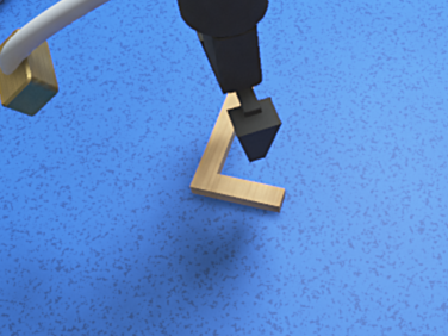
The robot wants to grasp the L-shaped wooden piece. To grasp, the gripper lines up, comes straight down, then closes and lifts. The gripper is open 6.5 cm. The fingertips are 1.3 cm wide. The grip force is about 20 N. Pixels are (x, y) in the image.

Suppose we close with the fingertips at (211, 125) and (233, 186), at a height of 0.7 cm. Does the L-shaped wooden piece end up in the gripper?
No.
